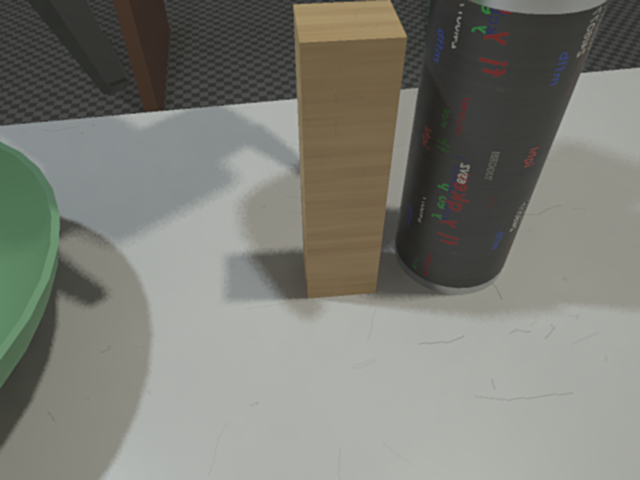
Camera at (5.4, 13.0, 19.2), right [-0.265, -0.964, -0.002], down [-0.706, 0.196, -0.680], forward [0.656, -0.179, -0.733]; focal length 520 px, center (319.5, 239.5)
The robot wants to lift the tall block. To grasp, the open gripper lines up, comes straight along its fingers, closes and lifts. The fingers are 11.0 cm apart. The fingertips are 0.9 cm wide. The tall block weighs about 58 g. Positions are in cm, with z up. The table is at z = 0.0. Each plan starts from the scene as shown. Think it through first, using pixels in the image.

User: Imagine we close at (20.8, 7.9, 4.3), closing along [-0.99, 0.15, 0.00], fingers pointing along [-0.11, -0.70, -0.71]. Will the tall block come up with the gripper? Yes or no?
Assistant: Open fingertips: (324, 124) and (362, 305)
Their height above the table: 4.3 cm
Way in: clear.
The fingers overlap it by 2.7 cm from their tips.
Width at the pads: 2.6 cm
Once gripped, the pads press on it head-on.
Weight: about 58 g
Center of mass: (341, 175)
The pads can hold that.
Answer: Yes

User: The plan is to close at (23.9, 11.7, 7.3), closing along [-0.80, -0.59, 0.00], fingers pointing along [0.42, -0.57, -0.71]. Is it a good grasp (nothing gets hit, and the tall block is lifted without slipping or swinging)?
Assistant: Open fingertips: (142, 70) and (338, 165)
Their height above the table: 7.3 cm
Way in: a finger hits the tall block at (329, 147).
Answer: No.
